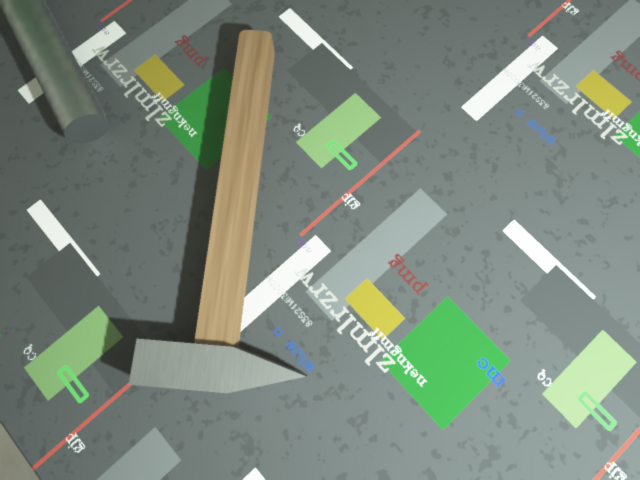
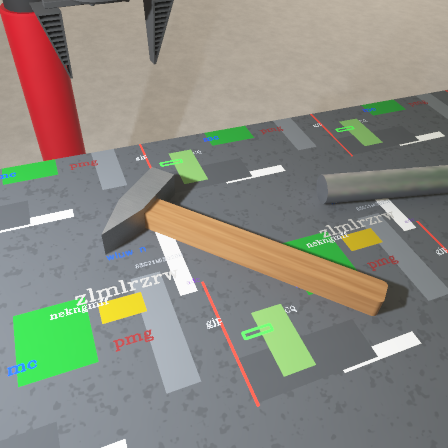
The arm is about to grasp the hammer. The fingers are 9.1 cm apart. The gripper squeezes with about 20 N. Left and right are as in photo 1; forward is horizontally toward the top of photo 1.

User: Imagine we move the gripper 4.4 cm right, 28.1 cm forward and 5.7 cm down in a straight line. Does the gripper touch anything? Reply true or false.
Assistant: true
